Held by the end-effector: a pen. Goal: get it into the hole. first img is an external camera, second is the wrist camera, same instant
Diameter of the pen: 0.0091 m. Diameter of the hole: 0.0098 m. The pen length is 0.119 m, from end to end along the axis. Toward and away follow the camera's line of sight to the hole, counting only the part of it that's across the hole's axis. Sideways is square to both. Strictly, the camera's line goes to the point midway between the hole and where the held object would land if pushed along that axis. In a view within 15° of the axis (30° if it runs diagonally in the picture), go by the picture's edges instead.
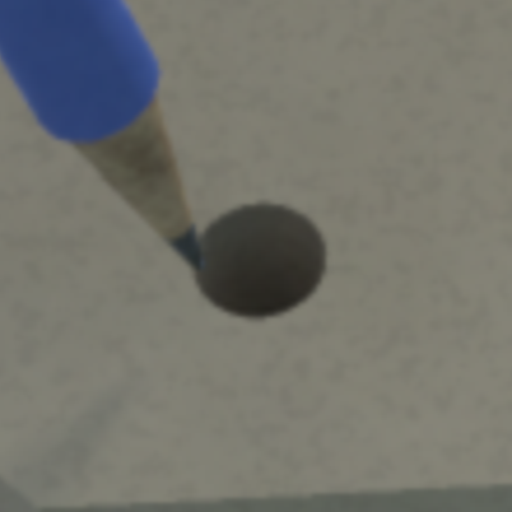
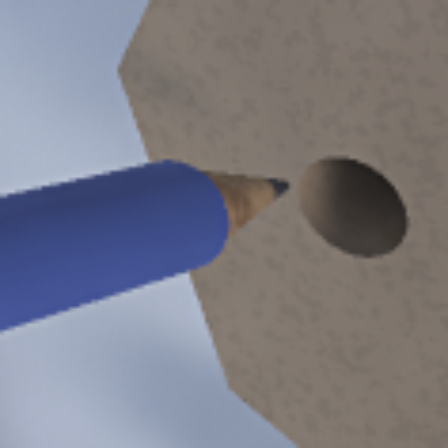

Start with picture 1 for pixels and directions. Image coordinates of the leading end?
(198, 265)
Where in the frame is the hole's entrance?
(259, 260)
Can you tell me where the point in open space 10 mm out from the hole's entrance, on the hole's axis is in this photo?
(242, 182)
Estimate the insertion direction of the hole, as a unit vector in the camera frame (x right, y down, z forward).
[0.06, 0.40, 0.92]
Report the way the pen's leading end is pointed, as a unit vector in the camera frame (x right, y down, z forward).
[0.29, 0.48, 0.83]
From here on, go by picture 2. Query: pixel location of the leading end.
(284, 185)
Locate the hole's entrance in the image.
(351, 207)
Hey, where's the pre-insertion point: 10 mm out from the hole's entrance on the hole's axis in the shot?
(295, 249)
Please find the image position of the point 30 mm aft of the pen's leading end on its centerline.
(105, 233)
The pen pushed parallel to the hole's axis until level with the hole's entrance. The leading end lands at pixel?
(307, 169)
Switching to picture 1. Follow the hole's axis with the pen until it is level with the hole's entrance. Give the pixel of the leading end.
(206, 297)
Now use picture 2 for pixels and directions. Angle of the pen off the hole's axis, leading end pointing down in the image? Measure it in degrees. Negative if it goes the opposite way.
8
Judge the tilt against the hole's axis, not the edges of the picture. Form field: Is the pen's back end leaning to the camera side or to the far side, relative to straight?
The back end leans 12° to the camera side.
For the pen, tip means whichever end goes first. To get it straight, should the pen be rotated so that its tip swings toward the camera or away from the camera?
Toward the camera
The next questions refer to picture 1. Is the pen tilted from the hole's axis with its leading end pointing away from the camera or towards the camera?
Towards
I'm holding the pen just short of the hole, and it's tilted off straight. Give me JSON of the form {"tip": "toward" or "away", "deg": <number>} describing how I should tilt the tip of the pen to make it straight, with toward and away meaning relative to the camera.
{"tip": "away", "deg": 9}
